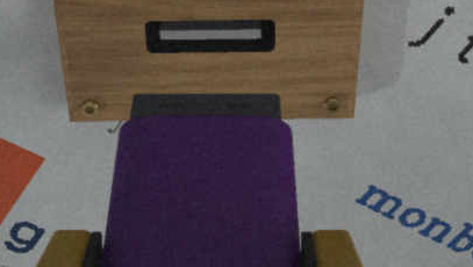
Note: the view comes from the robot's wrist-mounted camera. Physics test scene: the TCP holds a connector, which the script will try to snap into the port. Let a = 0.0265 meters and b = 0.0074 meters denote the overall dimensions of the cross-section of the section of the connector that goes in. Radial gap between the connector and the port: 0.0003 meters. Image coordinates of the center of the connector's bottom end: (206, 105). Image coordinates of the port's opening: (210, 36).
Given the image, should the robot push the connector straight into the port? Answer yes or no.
No. Swing the connector's tail end 14° nearer to the camera, pivoting on its leading end. Then guide it straight in.
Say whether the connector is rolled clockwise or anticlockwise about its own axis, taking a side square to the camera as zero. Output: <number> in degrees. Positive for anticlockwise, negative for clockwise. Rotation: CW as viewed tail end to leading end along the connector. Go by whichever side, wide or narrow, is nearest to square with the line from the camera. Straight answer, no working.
3
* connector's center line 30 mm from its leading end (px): (201, 260)
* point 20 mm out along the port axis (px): (208, 93)
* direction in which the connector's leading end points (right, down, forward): [0.00, -0.68, 0.74]
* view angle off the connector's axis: 51°
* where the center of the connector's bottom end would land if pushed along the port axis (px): (209, 36)
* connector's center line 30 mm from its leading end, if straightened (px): (202, 230)
